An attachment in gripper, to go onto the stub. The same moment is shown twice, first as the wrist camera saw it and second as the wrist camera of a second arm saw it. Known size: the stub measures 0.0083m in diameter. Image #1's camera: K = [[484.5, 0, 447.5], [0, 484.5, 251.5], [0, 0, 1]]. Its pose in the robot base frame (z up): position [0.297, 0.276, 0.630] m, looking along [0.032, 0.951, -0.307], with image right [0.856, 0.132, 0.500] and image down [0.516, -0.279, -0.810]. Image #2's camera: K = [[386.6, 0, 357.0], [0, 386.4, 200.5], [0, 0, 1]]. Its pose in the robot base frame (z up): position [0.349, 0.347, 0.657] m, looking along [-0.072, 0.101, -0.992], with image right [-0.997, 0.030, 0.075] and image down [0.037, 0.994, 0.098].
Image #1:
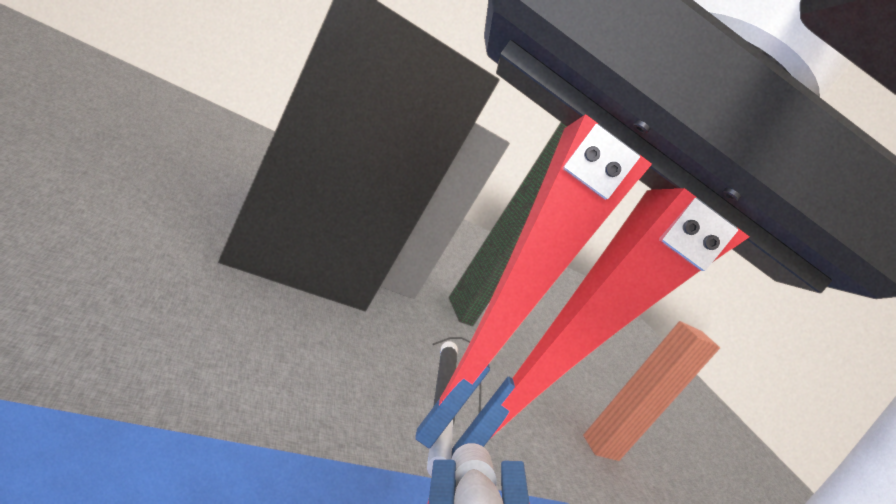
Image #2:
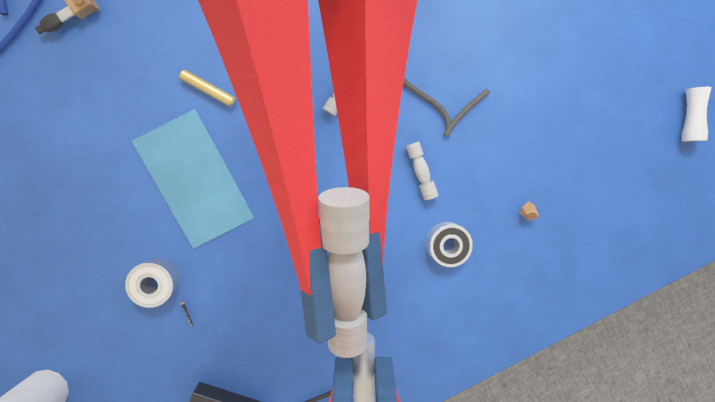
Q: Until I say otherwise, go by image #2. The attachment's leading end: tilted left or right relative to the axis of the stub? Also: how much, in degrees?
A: 0 degrees

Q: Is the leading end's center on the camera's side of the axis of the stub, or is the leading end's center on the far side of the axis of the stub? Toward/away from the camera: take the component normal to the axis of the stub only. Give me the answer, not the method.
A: camera's side

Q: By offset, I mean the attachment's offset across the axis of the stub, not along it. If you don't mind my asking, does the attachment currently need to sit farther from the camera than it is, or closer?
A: farther

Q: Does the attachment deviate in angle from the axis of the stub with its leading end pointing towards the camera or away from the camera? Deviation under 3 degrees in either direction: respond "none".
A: away

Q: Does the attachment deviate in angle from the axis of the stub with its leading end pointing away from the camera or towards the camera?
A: away

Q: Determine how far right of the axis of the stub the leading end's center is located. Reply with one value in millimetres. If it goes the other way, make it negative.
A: -5.8

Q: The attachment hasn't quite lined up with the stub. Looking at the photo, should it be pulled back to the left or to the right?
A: It should be pulled back to the right.
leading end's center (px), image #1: (471, 463)
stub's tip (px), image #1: (438, 467)
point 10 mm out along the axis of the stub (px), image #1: (437, 484)
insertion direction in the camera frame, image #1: [0.03, -0.11, 0.99]
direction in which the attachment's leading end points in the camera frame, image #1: [-0.03, -0.01, 1.00]
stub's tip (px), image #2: (363, 339)
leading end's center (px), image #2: (347, 343)
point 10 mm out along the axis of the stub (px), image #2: (363, 316)
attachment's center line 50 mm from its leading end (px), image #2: (344, 213)
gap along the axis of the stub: 6.5 mm
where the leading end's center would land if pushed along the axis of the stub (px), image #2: (347, 359)
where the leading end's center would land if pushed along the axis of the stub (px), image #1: (470, 452)

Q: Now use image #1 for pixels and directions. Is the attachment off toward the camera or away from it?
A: toward

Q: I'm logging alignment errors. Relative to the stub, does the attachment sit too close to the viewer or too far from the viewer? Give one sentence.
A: It sits too close to the viewer.
